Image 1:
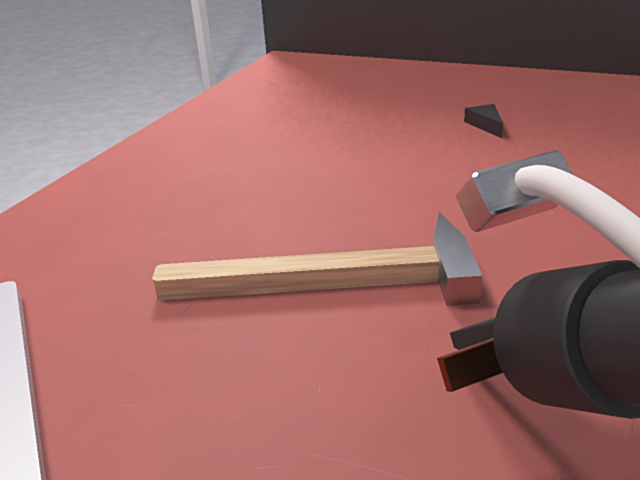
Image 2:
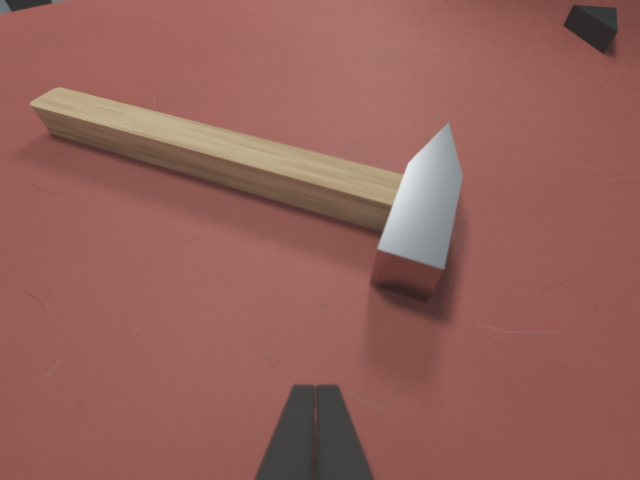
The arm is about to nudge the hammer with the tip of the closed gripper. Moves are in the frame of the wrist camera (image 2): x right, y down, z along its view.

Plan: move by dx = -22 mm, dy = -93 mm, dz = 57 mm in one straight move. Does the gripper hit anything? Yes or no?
No

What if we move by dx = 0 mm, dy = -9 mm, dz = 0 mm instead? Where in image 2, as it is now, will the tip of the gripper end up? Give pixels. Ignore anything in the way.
(316, 364)

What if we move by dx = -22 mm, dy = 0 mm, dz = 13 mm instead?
(247, 378)

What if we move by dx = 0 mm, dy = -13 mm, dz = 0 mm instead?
(315, 353)
